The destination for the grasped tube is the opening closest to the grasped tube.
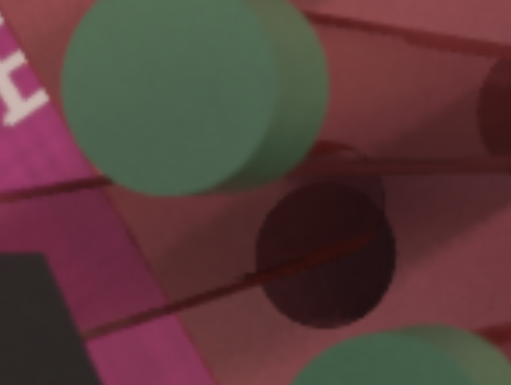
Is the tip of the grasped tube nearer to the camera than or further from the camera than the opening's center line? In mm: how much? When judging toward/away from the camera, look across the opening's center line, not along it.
1.0 mm nearer
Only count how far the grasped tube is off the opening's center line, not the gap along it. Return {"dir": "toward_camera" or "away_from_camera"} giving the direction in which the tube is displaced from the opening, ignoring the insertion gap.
{"dir": "toward_camera"}
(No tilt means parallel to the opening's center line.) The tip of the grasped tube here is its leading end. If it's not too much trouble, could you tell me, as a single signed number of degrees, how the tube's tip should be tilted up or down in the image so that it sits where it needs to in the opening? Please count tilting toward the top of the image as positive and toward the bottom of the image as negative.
-5°
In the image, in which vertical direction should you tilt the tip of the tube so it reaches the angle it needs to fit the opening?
Down
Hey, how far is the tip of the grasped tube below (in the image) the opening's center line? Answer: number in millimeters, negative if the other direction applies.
-4.7
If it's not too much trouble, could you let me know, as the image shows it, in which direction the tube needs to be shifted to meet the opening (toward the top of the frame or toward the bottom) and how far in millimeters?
Toward the bottom of the frame, 4.7 mm
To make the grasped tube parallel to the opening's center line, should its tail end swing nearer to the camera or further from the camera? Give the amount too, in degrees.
5° further
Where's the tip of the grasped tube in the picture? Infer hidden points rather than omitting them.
(329, 198)
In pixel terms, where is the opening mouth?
(325, 255)
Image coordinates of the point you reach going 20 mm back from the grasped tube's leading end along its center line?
(210, 228)
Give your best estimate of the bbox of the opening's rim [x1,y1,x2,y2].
[255, 182, 396, 328]
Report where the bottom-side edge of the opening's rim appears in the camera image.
(329, 329)
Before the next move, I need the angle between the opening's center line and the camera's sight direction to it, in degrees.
28
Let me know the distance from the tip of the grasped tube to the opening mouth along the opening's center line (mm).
0.7
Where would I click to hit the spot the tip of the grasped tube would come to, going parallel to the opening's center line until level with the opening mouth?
(334, 198)
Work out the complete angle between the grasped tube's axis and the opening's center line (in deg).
7
